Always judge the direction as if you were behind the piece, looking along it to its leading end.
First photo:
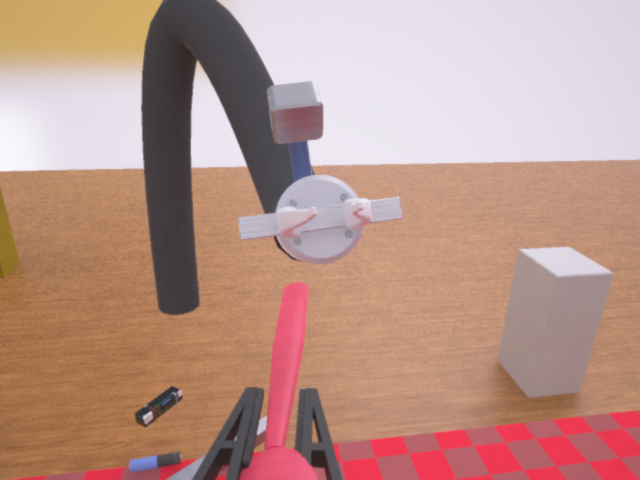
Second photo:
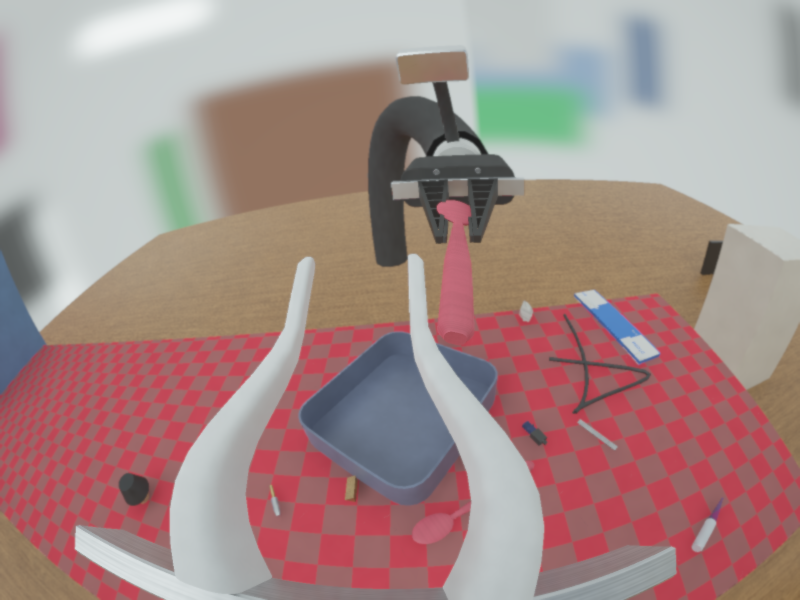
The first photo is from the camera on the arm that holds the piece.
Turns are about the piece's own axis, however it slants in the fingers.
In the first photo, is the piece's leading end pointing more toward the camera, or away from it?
Away
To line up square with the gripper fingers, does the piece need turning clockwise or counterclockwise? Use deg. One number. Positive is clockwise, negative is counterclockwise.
17
